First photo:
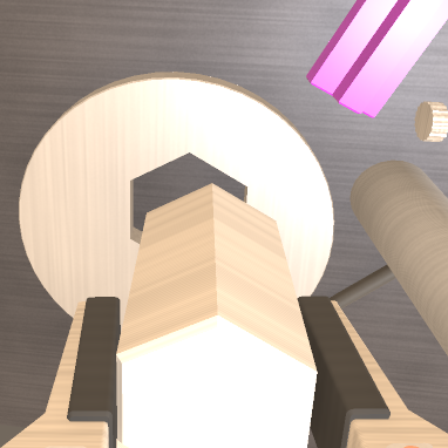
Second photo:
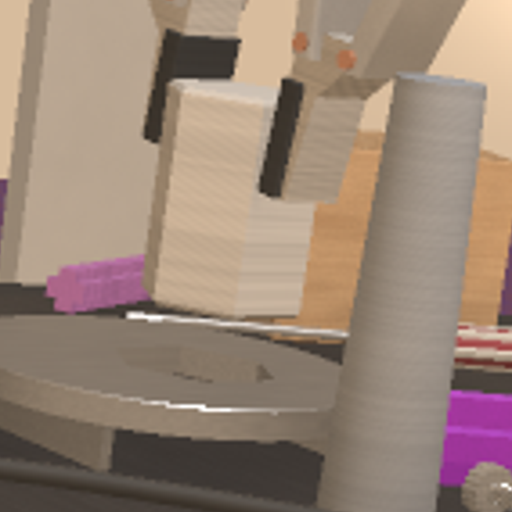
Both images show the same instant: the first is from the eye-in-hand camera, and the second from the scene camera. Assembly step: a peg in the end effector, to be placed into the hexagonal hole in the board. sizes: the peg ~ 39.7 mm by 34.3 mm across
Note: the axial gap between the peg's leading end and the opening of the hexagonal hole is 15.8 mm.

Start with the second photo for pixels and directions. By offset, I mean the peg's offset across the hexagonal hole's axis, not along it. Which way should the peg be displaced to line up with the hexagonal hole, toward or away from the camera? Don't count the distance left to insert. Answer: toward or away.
away
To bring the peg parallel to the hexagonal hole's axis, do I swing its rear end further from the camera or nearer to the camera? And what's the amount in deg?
0.3 deg nearer
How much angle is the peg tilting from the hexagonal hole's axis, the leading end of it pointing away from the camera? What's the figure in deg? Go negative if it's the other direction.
-0.3
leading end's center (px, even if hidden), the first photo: (208, 246)
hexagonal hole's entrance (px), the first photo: (187, 213)
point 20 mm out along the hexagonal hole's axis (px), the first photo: (185, 252)
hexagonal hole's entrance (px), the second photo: (194, 363)
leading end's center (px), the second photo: (218, 304)
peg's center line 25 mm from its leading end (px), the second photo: (233, 200)
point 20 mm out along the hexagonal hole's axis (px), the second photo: (205, 281)
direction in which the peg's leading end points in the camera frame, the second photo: [-0.12, 0.97, 0.21]
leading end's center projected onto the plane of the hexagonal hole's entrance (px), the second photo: (209, 369)
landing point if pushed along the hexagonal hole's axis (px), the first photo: (208, 216)
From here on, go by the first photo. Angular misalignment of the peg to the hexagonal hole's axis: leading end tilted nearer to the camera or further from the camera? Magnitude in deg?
0.3 deg further
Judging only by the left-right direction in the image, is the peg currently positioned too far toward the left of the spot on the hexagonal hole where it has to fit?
No
